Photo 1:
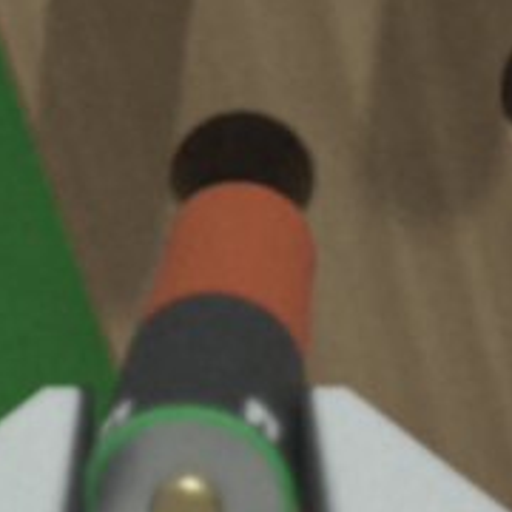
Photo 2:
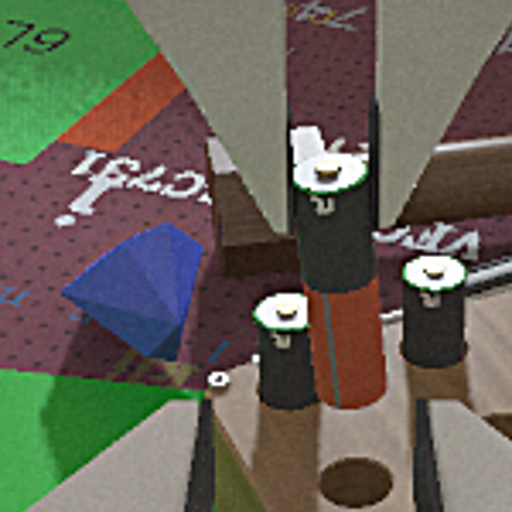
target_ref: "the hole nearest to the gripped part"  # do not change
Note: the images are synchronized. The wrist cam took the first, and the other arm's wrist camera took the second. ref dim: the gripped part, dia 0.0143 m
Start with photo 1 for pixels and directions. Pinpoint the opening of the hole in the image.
(241, 184)

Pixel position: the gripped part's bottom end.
(239, 255)

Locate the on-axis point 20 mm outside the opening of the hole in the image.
(240, 249)

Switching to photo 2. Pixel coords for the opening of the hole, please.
(355, 482)

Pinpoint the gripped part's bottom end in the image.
(352, 389)

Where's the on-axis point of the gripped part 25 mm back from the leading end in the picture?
(340, 285)

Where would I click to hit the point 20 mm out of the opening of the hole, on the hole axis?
(353, 407)

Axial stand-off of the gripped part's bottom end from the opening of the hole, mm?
23.9 mm

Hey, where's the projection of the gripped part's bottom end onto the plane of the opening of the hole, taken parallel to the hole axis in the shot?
(354, 479)

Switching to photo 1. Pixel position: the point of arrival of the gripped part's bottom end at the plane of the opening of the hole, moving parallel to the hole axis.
(240, 176)

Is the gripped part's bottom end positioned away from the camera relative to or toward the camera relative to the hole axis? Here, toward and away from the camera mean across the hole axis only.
toward

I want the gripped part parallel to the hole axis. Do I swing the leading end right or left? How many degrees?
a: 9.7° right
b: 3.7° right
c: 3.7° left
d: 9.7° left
c

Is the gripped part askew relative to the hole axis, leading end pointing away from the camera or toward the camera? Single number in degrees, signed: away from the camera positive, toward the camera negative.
0.4

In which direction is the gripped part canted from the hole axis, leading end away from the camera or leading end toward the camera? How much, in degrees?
0.4° away

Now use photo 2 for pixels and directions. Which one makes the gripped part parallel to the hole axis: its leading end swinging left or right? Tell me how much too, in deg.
3.7° left

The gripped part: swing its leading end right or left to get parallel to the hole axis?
left
